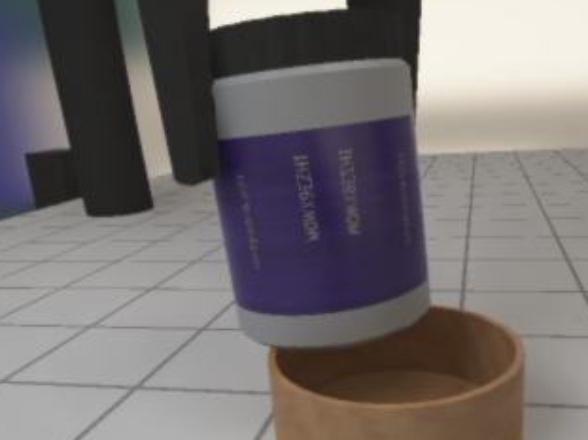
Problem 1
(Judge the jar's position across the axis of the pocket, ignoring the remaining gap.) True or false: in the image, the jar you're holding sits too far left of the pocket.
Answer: True

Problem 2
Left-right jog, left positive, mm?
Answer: -17 mm

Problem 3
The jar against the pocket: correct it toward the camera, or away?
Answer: toward the camera

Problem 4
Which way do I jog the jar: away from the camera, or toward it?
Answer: toward

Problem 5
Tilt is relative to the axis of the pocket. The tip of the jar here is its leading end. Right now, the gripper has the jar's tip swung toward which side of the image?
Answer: Right

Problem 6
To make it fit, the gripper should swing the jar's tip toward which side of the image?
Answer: Left
